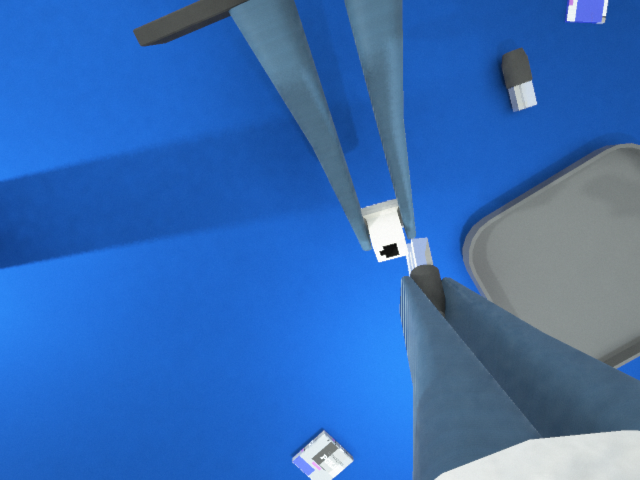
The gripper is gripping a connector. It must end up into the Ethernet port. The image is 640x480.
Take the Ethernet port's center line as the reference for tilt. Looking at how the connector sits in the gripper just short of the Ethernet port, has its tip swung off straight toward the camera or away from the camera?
Its tip has swung 7° away from the camera.
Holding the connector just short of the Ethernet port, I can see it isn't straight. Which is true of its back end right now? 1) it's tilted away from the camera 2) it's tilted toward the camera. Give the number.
2
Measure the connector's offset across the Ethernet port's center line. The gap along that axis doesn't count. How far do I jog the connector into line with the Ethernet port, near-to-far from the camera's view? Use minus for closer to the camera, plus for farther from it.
+10.0 mm
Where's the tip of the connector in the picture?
(418, 246)
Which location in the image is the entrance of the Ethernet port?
(391, 250)
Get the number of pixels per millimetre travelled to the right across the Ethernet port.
2.1
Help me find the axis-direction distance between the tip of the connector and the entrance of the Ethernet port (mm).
7.4
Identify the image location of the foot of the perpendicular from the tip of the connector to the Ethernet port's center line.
(394, 263)
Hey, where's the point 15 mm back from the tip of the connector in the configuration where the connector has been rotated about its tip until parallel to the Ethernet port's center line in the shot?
(427, 275)
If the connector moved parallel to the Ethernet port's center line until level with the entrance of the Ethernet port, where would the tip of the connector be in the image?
(414, 232)
